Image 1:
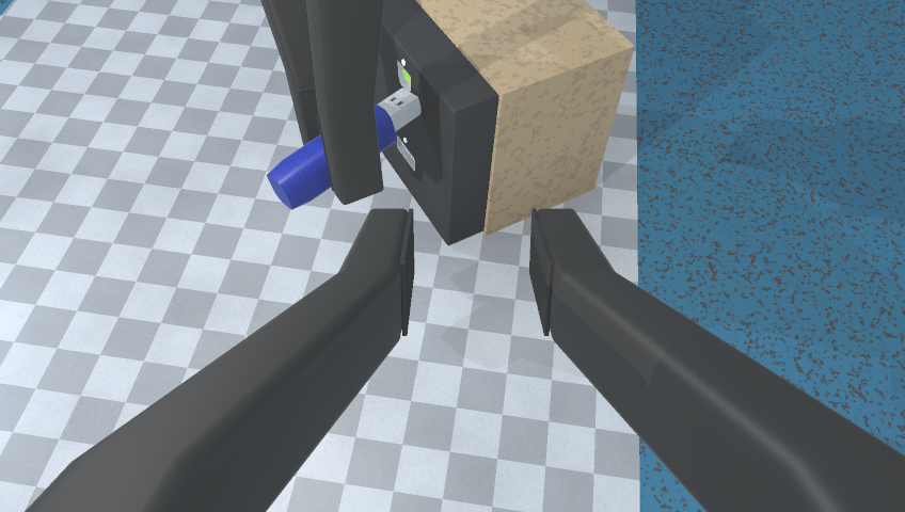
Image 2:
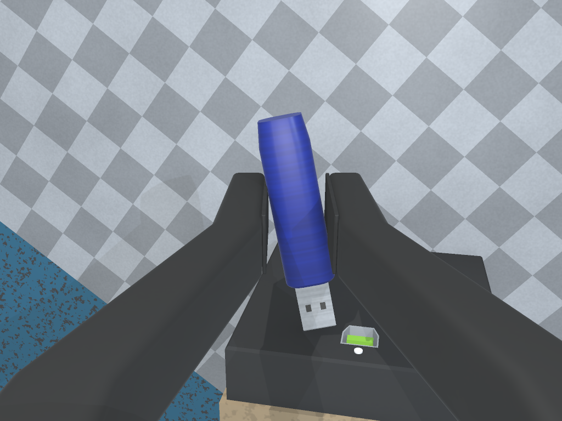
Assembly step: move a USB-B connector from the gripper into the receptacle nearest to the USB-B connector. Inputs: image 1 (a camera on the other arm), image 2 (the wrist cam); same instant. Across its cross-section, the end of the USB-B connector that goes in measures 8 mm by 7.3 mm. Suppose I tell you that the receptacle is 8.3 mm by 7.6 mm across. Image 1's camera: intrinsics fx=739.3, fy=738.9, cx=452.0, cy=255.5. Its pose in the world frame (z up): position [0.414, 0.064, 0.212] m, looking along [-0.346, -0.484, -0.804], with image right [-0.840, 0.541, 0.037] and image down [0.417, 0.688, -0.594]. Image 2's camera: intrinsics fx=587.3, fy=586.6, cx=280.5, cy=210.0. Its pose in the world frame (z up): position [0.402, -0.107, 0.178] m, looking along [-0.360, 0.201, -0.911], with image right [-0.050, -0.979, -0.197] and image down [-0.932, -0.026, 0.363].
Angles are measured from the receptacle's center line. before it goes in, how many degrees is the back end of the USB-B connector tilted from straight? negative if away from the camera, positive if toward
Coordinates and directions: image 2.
-7°
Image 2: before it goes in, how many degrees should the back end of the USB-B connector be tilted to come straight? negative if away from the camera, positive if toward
+7°
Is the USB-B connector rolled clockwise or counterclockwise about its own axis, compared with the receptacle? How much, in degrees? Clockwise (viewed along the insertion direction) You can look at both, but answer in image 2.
Counterclockwise, 11°
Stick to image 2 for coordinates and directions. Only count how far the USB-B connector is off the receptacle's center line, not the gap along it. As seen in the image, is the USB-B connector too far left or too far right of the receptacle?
Too far left
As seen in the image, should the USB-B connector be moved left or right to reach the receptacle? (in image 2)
Right
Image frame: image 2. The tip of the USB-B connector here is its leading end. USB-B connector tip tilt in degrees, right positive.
12
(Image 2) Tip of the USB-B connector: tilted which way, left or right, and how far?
12° to the right
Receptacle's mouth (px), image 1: (404, 78)
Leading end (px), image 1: (413, 101)
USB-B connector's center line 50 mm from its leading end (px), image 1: (283, 189)
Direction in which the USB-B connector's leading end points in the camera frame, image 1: [0.74, -0.59, 0.34]
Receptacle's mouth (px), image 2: (360, 335)
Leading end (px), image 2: (319, 322)
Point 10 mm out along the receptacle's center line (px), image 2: (362, 300)
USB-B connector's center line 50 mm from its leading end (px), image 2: (280, 122)
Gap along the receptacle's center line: 2 mm
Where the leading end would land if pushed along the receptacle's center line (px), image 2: (319, 330)
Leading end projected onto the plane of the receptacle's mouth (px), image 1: (419, 99)
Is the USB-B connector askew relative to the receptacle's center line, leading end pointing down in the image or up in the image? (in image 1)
Up
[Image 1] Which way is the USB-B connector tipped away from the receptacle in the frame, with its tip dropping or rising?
rising
